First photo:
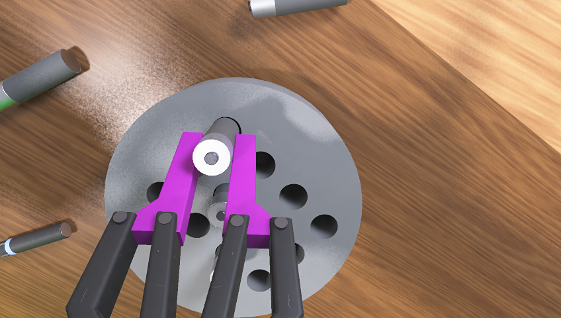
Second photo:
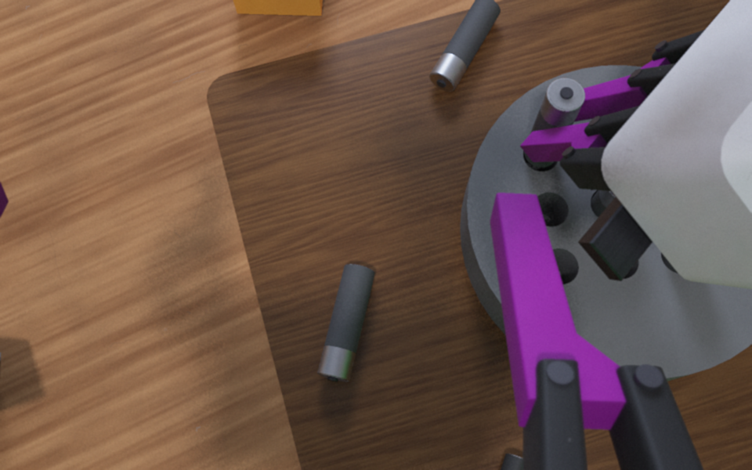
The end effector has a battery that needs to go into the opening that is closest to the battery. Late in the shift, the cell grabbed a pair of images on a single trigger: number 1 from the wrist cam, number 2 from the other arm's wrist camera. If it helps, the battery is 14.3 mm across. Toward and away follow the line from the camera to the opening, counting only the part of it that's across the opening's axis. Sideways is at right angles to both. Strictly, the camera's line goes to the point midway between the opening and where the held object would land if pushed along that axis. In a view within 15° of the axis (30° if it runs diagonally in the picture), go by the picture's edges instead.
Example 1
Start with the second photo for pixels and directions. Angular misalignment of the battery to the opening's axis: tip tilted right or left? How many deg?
1 degree right
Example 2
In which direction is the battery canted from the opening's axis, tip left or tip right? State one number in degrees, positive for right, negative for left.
1
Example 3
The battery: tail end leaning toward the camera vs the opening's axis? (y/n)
No
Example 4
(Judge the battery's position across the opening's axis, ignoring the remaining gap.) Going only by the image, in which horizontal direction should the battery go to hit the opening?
Rightward
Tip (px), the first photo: (225, 131)
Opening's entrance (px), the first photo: (226, 131)
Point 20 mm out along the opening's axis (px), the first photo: (220, 141)
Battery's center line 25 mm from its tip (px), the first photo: (219, 142)
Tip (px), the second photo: (540, 152)
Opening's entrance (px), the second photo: (540, 155)
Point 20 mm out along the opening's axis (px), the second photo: (550, 135)
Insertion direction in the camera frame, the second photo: [0.01, 0.30, 0.95]
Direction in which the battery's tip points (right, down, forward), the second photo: [0.02, 0.34, 0.94]
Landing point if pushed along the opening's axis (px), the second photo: (539, 154)
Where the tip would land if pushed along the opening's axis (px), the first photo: (225, 130)
